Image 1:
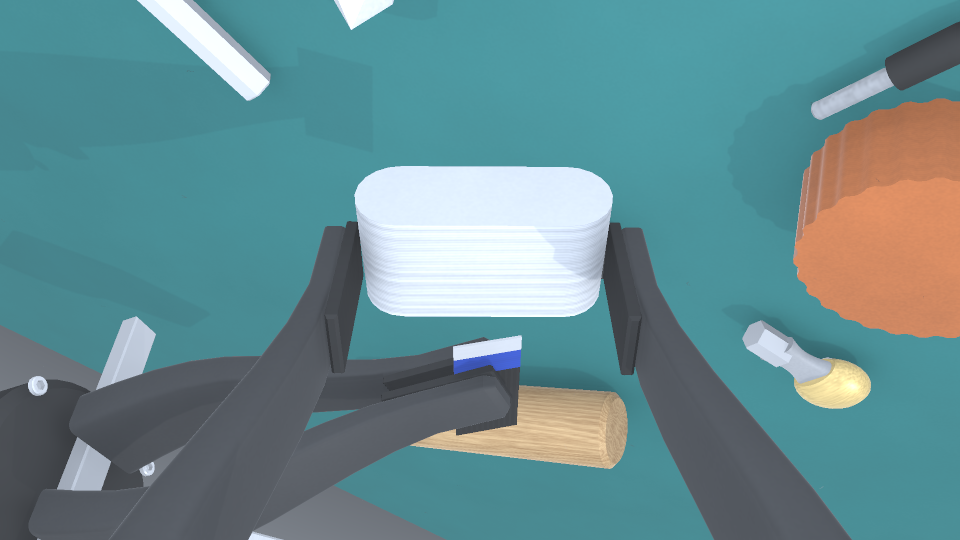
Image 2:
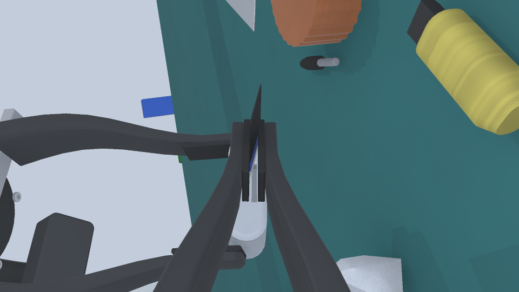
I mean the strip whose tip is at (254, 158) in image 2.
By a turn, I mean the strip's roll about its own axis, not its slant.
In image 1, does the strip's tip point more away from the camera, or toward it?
Toward
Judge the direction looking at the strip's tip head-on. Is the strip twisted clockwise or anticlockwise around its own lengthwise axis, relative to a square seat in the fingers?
Anticlockwise
